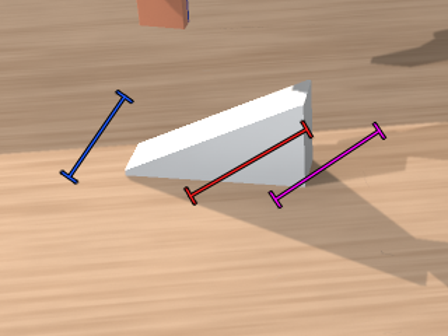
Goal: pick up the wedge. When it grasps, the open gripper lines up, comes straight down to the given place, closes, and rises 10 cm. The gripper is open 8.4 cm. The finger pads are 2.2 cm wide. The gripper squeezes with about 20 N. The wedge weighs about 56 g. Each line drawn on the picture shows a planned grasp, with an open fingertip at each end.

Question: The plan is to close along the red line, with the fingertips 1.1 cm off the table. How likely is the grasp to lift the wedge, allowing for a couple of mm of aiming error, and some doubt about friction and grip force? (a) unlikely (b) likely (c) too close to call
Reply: b
